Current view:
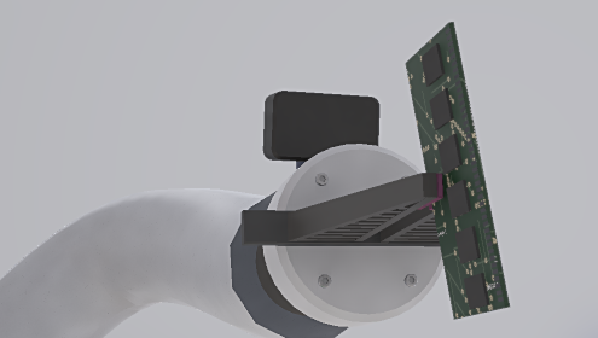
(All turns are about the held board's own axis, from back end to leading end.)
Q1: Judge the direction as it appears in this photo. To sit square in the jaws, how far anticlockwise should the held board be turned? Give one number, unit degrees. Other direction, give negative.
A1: -8.6

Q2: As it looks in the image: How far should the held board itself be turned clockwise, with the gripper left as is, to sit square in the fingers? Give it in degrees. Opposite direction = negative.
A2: 8.6

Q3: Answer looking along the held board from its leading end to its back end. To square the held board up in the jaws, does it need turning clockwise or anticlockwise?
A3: Clockwise
